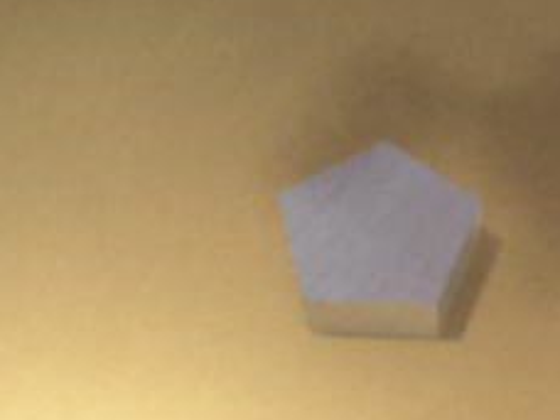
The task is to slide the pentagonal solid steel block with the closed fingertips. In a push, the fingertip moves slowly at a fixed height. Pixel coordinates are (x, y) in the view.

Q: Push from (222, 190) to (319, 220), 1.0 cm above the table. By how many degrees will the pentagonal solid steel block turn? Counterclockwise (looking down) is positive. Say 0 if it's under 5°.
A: 0
